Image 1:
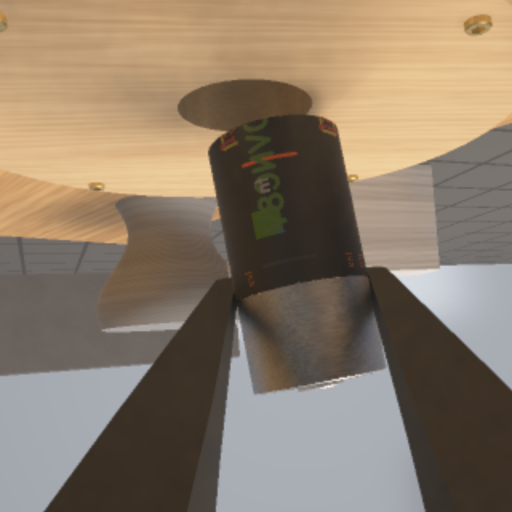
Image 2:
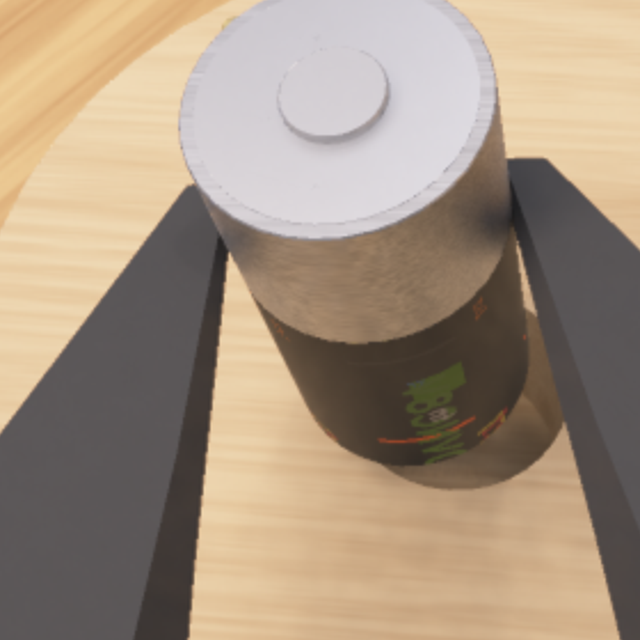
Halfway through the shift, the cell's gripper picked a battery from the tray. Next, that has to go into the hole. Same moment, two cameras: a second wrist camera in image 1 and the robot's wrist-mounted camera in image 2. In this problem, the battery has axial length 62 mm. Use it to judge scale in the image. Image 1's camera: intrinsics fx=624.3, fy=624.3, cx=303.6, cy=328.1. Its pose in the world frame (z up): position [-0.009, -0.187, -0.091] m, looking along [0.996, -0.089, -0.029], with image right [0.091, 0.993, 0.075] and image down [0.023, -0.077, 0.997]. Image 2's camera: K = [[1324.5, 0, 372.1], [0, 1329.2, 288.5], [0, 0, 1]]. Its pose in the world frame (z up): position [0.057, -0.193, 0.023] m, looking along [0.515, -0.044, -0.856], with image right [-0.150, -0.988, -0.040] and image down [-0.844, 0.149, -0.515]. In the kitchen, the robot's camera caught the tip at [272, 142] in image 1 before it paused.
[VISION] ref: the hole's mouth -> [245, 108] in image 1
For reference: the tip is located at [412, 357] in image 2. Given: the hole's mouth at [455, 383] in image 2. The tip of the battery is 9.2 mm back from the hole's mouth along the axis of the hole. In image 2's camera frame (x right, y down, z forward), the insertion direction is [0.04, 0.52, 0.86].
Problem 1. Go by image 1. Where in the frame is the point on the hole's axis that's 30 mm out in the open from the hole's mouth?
[254, 226]
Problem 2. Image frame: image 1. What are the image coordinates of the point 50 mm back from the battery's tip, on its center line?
[311, 338]
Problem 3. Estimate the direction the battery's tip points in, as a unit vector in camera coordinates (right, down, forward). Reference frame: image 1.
[-0.19, -0.98, 0.06]
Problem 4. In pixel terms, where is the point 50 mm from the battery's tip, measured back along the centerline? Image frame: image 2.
[352, 159]
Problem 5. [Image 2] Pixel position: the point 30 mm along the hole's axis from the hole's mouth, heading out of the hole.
[458, 276]
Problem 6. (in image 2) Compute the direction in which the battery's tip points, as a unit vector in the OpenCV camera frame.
[0.16, 0.47, 0.87]
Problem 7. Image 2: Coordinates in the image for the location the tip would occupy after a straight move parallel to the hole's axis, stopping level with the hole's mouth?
[413, 386]
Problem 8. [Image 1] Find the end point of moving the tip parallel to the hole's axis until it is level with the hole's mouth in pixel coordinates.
[270, 106]
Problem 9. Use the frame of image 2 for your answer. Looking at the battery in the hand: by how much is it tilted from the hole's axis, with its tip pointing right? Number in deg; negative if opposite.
7
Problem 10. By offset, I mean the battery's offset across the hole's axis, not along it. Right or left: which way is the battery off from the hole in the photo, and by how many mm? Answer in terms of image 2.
Left, 6.2 mm
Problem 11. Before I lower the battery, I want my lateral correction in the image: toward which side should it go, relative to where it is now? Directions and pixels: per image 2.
The right.
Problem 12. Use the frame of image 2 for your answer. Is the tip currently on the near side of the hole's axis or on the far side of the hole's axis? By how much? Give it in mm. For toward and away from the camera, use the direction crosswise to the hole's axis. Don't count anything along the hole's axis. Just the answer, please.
near side, 0.5 mm
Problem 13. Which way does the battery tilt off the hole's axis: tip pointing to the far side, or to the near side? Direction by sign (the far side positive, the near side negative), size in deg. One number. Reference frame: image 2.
3
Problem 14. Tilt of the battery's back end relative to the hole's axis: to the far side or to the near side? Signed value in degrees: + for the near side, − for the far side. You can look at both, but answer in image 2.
3
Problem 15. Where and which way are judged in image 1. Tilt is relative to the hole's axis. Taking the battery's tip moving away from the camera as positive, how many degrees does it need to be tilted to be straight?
-2°
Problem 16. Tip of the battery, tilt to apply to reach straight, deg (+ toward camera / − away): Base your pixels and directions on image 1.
2°
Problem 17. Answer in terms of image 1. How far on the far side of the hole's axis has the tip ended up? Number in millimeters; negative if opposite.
-0.3
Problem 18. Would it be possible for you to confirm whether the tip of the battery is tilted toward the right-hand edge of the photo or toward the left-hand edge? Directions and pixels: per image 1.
It is tilted toward the left-hand edge.
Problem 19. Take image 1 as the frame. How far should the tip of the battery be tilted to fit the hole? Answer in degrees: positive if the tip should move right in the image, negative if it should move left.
+7°
